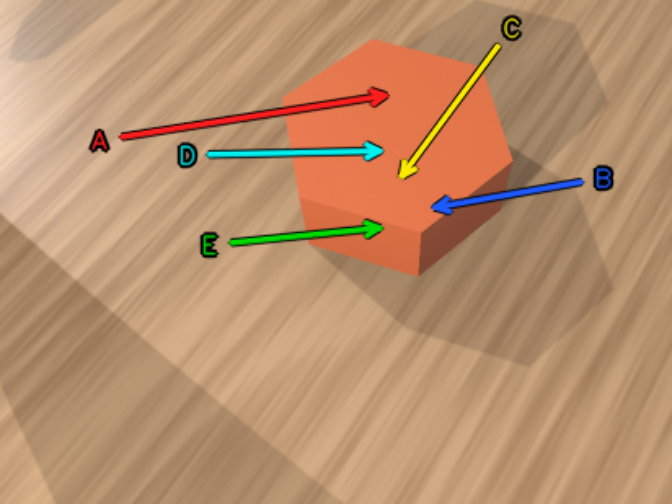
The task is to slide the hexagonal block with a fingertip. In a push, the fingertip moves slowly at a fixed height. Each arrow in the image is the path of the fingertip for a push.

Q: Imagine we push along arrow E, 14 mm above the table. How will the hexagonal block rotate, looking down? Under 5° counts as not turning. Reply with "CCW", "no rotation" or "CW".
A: CCW
